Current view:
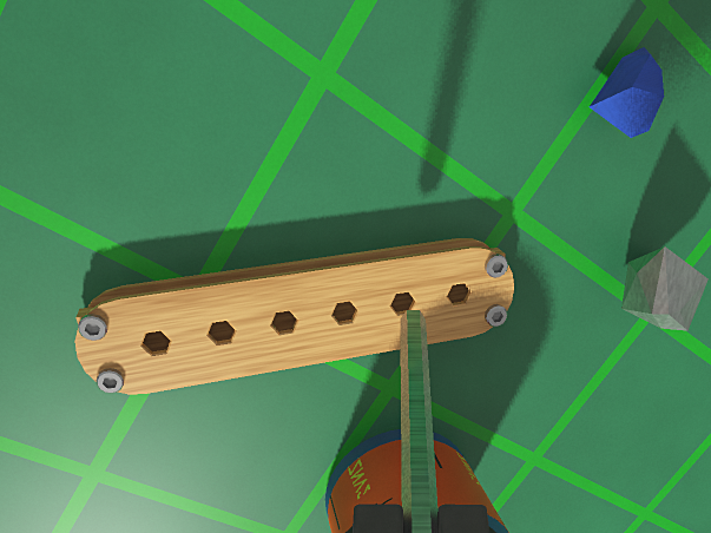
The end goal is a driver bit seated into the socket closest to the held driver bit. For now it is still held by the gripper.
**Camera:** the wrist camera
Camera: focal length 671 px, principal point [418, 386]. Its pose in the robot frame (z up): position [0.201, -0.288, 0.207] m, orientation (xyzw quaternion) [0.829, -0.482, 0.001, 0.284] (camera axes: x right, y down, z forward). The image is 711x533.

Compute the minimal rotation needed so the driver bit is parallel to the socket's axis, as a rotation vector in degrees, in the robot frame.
[7, 15, 0]
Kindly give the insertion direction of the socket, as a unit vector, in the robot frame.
[0.00, 0.00, -1.00]
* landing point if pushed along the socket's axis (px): [398, 297]
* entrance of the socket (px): [403, 303]
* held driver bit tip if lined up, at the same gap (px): [418, 324]
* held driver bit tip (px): [412, 318]
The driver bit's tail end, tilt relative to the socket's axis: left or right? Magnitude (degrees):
left, 14°
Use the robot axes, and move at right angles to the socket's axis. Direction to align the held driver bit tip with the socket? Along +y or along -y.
-y
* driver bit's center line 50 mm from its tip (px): [418, 466]
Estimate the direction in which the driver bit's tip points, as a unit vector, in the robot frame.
[0.26, -0.12, -0.96]
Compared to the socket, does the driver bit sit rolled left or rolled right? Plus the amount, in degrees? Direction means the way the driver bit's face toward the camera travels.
right, 4°
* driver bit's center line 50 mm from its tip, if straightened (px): [488, 426]
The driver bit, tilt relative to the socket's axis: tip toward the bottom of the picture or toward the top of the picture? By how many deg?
up, 9°
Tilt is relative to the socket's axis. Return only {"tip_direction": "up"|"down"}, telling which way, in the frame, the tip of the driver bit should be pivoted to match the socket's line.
{"tip_direction": "down"}
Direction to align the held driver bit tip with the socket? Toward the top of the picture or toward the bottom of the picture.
down
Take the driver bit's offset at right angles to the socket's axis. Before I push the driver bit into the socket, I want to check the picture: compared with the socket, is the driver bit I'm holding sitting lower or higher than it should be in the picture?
higher
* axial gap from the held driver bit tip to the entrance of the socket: 14 mm
